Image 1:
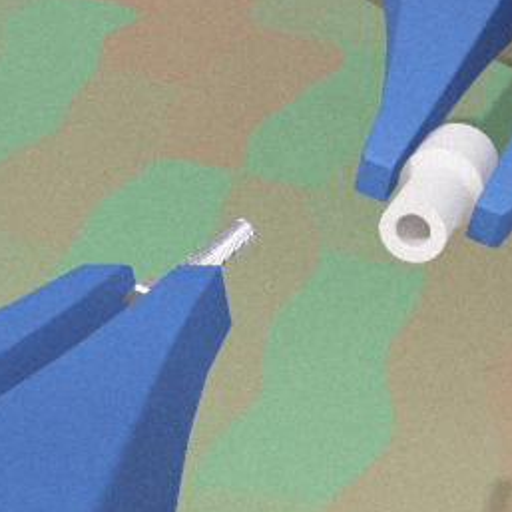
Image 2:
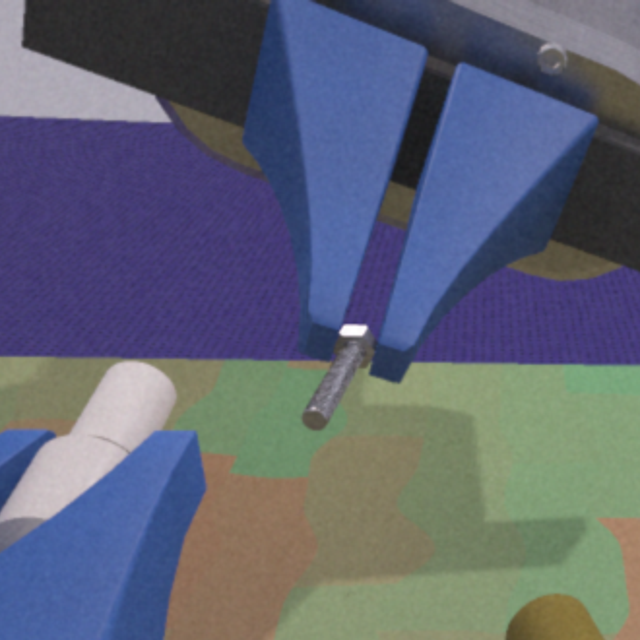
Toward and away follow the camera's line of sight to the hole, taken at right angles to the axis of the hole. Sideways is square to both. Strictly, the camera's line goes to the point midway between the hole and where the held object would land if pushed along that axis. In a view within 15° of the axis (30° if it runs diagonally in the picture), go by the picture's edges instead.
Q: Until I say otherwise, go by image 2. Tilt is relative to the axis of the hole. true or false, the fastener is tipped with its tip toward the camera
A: true
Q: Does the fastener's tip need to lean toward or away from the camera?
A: It needs to lean away from the camera.
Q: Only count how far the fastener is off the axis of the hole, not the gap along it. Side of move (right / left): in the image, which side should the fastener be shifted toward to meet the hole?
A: Left
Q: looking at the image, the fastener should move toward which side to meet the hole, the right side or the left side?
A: the left side
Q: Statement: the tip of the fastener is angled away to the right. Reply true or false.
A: false
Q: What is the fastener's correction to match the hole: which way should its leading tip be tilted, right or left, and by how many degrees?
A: Right, 7 degrees
